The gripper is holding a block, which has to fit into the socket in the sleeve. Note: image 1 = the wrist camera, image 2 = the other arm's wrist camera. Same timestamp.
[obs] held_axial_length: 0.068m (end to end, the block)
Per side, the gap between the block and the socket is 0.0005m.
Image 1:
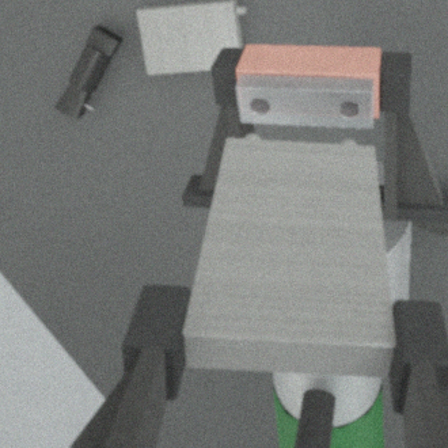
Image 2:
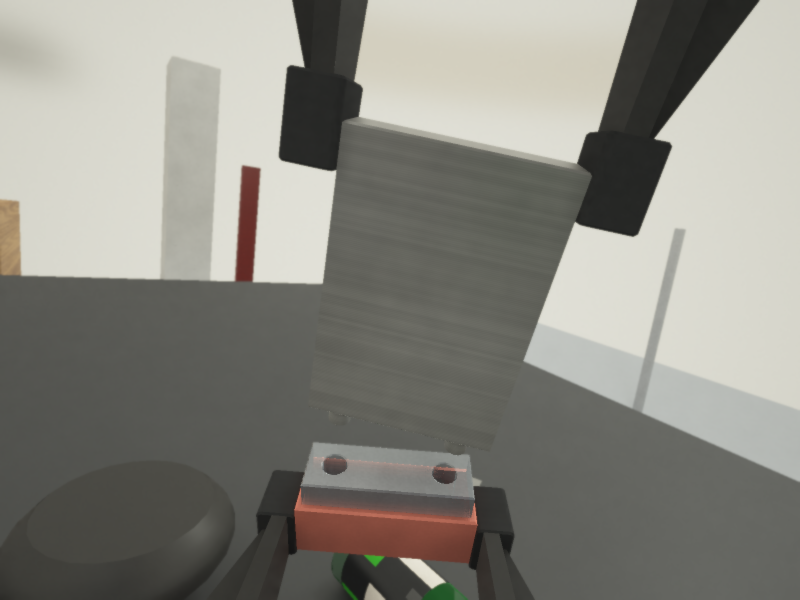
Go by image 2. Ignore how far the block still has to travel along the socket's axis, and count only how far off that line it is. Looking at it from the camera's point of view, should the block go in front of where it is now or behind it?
behind

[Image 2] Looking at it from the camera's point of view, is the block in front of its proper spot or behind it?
front

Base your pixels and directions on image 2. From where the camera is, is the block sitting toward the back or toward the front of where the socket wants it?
front

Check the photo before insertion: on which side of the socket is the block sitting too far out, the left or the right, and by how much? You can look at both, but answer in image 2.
The right, 1.0 mm

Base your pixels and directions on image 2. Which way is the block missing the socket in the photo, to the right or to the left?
It's missing it to the right.

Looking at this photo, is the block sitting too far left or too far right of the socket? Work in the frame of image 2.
It's sitting too far right.

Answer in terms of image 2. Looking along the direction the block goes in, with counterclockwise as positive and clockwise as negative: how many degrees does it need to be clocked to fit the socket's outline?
6°

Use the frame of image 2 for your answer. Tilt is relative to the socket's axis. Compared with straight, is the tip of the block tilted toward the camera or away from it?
The tip is tilted 2° toward the camera.

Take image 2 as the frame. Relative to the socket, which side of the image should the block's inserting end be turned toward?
Right

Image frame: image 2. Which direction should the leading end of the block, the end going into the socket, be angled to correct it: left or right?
right

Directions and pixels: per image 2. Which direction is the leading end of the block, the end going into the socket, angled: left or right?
left
